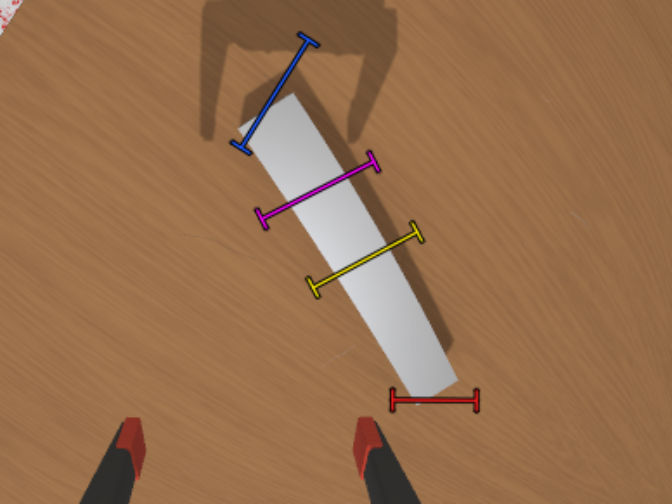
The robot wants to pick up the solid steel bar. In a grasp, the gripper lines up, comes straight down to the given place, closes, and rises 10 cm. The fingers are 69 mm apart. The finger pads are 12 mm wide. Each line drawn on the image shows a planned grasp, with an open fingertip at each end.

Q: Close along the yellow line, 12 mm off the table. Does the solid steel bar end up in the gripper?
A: Yes
